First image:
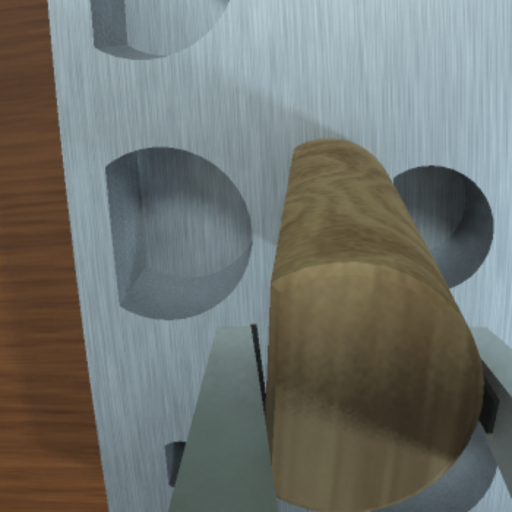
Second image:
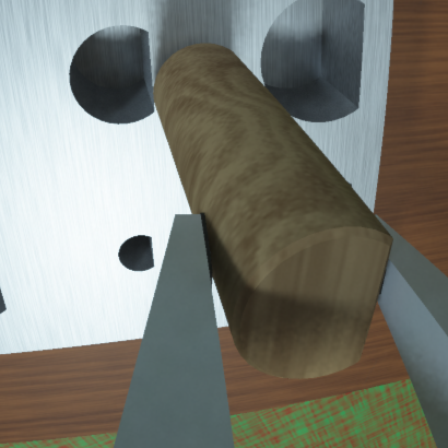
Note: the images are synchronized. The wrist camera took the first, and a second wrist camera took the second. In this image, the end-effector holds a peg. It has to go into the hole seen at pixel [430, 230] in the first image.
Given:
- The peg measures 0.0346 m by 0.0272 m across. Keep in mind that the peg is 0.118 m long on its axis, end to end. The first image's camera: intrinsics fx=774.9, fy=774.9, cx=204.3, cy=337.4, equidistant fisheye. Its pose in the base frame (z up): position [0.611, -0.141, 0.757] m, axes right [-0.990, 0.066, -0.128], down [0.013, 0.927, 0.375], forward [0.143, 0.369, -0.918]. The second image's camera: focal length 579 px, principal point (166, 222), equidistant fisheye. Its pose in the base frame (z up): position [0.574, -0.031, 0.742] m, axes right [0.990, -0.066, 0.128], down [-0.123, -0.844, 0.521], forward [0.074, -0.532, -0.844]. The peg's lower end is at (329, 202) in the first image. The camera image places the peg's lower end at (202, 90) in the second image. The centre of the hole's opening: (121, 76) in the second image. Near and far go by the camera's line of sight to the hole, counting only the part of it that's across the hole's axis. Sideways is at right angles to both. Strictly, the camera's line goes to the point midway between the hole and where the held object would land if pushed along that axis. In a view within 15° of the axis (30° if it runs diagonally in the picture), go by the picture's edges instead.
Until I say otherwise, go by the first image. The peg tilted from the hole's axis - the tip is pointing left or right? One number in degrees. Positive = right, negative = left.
0

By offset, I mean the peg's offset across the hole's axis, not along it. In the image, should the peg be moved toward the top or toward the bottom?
Bottom

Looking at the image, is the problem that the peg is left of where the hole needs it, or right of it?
It's left of it.

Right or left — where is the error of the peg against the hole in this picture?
Left

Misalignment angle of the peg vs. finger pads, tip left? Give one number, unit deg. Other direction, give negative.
-8

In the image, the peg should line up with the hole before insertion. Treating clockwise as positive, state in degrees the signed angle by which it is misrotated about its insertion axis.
+4°

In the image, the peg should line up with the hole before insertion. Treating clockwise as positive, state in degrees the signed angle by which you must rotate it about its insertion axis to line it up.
-4°
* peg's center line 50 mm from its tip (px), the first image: (334, 252)
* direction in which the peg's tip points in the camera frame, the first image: [0.13, -0.37, 0.92]
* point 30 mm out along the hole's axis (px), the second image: (127, 106)
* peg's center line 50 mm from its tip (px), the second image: (237, 150)
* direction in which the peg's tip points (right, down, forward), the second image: [-0.13, -0.52, 0.84]
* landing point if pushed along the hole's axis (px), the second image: (202, 90)
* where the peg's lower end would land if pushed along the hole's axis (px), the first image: (329, 201)

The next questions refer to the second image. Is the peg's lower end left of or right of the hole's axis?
right

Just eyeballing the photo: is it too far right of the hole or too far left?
It's too far right.
